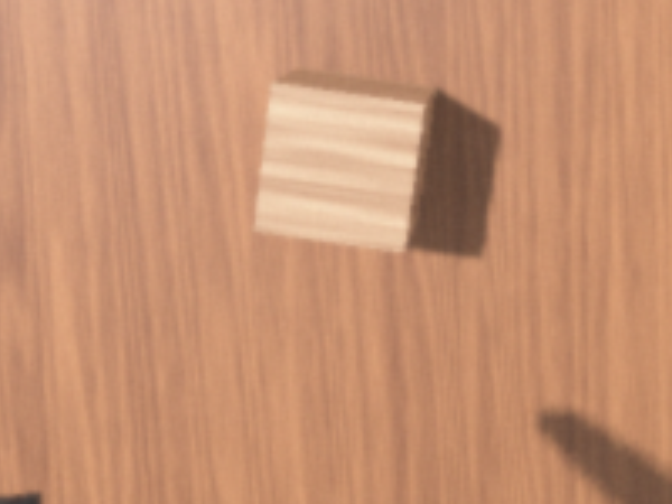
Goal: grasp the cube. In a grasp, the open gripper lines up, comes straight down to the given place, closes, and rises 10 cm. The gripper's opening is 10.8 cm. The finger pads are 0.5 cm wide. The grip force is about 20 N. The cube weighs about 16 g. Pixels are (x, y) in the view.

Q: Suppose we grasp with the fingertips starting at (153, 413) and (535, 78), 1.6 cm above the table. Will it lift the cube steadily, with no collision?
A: No
